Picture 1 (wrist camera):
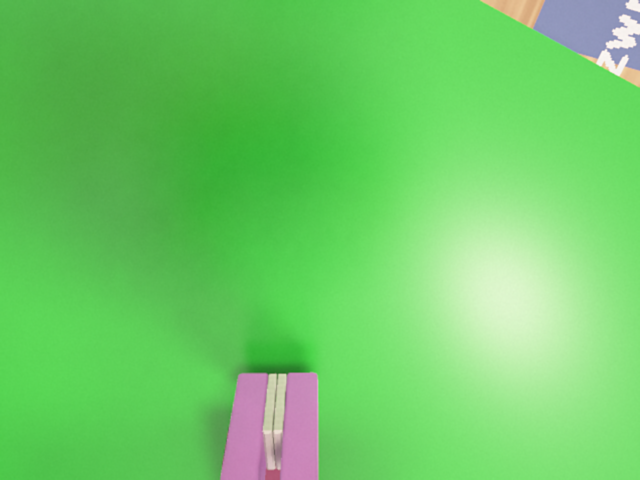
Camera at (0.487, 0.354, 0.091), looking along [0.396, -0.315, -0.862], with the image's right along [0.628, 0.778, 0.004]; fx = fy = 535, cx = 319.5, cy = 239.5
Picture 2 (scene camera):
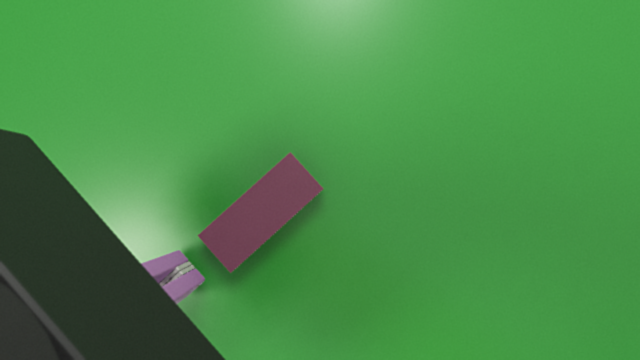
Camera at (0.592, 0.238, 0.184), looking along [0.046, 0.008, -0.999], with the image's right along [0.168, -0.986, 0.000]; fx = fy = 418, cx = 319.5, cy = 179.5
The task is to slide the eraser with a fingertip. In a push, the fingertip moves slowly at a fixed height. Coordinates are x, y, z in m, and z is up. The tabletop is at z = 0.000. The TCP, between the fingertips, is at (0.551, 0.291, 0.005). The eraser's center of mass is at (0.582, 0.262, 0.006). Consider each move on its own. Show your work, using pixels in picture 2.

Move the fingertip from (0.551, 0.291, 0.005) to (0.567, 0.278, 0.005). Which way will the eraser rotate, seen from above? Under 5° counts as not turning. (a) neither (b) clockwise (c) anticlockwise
Center of mass: (262, 211)
Path: (182, 273) to (217, 241)
Looking along the push, its line passes 0.003 m left of the center of mass.
That leaves almost no lever to turn it.
Answer: a

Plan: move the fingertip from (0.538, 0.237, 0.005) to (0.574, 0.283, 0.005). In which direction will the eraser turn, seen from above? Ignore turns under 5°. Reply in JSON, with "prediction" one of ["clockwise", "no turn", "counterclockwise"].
Center of mass: (262, 211)
Path: (302, 324) to (210, 221)
Looking along the push, its line passes 0.019 m left of the center of mass.
Pushing on the left turns it clockwise.
Answer: {"prediction": "clockwise"}
